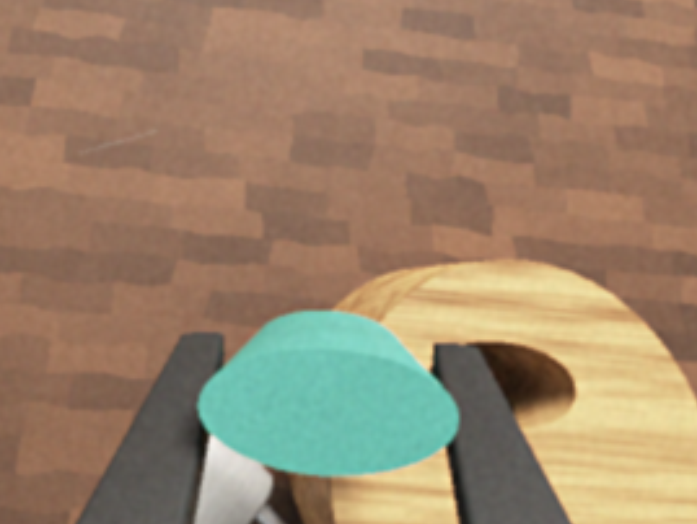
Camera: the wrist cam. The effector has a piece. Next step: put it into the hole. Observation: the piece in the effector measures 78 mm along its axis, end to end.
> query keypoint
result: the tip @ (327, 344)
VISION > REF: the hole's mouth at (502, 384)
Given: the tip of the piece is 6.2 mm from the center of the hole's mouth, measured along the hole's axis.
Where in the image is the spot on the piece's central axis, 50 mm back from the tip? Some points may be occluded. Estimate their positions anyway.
(326, 378)
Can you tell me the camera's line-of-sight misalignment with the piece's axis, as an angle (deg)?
5.4°
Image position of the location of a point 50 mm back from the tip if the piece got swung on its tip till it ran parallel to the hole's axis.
(399, 362)
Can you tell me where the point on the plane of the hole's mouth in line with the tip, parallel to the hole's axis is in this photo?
(320, 343)
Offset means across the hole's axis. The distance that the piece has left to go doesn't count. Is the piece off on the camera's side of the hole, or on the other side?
the camera's side
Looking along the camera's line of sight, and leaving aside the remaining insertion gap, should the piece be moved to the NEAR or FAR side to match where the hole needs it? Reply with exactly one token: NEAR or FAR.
FAR
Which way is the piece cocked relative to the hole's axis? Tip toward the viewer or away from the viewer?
away
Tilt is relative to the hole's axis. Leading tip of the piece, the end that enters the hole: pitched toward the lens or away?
Away
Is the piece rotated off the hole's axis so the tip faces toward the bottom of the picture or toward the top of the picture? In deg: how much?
up, 5.3°
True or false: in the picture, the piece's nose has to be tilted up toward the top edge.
False
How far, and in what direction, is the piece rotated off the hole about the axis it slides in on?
2.9 degrees counterclockwise
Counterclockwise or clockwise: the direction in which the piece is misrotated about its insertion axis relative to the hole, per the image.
counterclockwise
